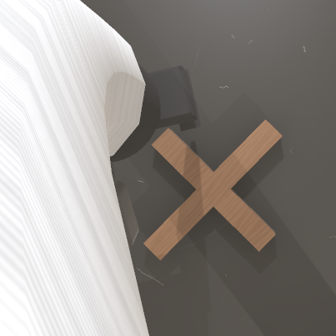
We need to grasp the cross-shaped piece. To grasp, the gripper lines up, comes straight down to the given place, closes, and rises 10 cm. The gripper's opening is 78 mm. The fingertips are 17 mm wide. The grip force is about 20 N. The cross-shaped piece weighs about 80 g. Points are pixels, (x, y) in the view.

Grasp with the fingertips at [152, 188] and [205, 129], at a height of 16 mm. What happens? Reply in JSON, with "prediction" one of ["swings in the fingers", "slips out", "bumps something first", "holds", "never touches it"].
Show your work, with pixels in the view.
Way in: clear.
The fingers overlap it by 4 mm from their tips.
Width at the pads: 23 mm
Once gripped, the pads press on it head-on.
Weight: about 80 g
Center of mass: [214, 188], 44 mm horizontally from the middle of where it's gripped
The pads can hold that.
Answer: {"prediction": "holds"}
